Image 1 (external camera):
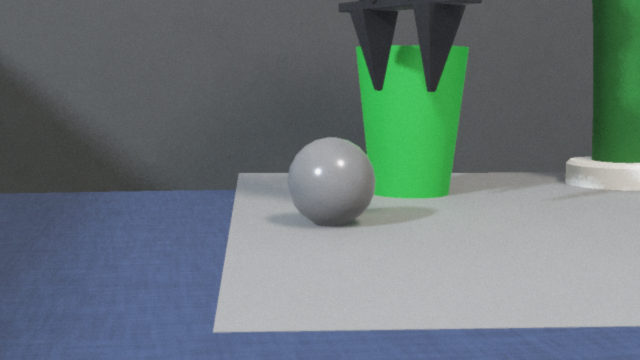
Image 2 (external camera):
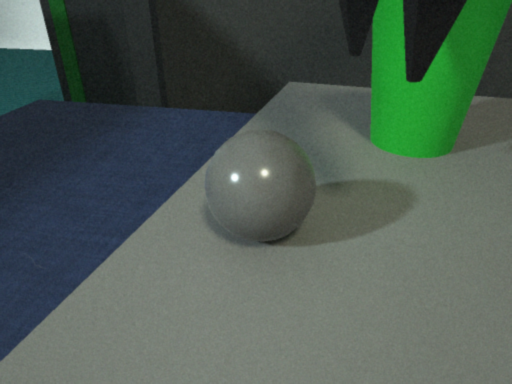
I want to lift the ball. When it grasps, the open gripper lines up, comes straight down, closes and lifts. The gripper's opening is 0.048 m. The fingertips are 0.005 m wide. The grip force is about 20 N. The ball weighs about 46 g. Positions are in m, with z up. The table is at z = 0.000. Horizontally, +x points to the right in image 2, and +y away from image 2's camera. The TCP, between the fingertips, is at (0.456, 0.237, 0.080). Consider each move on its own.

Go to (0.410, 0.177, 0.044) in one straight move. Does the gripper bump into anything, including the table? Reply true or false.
false

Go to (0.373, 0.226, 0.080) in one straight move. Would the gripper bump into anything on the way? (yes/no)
no

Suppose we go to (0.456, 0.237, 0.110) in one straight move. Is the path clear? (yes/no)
yes
